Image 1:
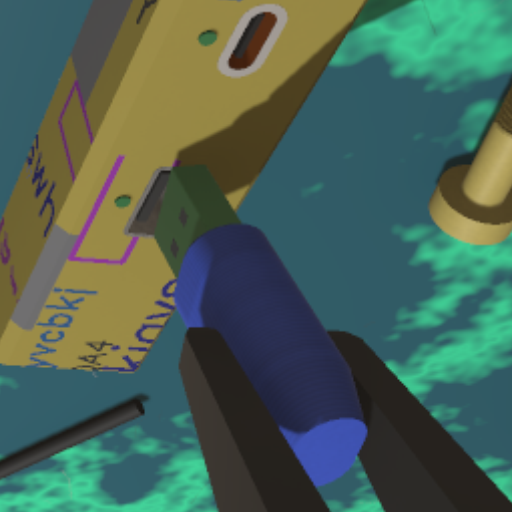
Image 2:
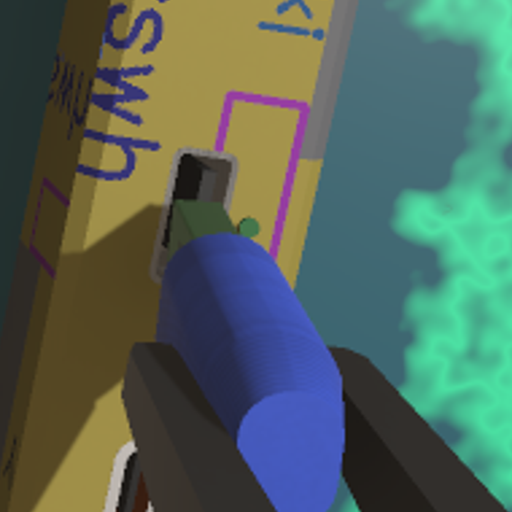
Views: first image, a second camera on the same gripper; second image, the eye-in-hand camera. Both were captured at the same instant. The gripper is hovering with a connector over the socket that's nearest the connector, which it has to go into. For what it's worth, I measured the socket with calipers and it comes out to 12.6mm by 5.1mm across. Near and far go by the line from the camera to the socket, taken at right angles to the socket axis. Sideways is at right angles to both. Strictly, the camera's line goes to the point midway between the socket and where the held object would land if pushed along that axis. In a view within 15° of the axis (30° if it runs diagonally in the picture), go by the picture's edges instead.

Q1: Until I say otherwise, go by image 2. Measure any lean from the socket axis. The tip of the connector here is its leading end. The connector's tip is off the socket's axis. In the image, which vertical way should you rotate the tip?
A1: Down

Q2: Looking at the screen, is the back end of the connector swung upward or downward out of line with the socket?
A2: downward

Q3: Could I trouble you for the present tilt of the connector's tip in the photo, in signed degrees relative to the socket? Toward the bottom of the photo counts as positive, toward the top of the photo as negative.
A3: -7°

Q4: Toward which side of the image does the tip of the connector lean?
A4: Right

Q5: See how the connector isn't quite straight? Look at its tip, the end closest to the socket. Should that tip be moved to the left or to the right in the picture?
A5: Left

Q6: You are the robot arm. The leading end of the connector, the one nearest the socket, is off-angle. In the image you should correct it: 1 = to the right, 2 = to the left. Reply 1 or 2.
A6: 2

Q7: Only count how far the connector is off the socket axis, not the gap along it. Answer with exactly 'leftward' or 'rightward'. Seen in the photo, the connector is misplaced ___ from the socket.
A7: leftward

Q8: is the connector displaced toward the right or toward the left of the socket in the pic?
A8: toward the left

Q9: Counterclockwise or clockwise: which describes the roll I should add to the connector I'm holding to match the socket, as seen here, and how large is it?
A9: Clockwise, 7°.

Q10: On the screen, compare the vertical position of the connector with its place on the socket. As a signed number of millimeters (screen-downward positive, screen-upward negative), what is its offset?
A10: +3 mm

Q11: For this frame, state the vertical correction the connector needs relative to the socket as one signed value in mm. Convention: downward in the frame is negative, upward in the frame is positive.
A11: +3 mm

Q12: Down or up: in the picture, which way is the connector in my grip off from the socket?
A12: down
